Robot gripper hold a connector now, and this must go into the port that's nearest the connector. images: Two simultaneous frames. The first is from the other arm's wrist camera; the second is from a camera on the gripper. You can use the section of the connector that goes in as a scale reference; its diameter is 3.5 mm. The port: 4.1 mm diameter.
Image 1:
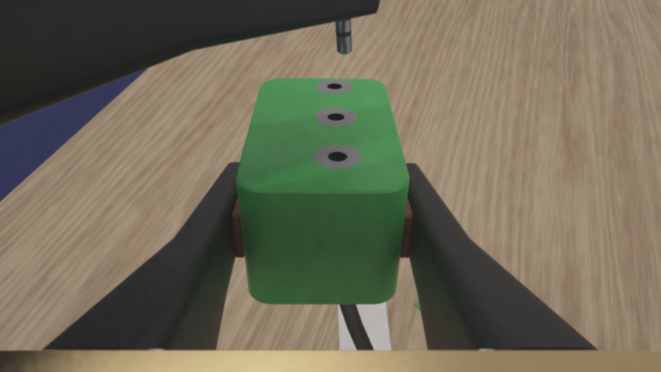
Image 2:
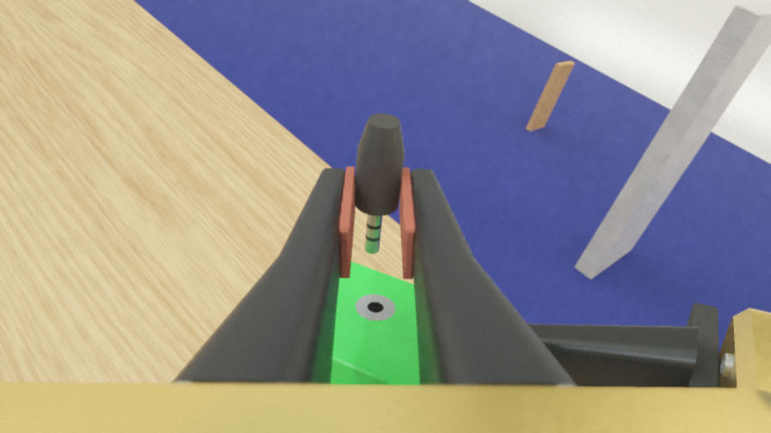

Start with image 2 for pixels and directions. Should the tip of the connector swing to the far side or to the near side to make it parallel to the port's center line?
Near side

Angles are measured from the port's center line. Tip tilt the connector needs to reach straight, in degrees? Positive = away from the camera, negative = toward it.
-5°

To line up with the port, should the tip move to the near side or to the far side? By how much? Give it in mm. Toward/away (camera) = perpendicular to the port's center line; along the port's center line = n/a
Near side, 3.0 mm
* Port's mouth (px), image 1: (335, 117)
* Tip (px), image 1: (344, 52)
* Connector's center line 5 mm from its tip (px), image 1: (343, 30)
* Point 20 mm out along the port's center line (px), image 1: (337, 33)
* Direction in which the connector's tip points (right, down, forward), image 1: [0.07, 0.81, 0.59]
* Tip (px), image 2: (371, 250)
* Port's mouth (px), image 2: (375, 307)
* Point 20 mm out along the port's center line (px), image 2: (383, 240)
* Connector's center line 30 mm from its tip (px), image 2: (382, 139)
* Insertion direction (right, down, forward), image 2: [-0.09, 0.85, 0.52]
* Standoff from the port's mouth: 14.6 mm
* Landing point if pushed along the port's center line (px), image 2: (366, 298)
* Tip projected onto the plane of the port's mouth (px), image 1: (343, 111)
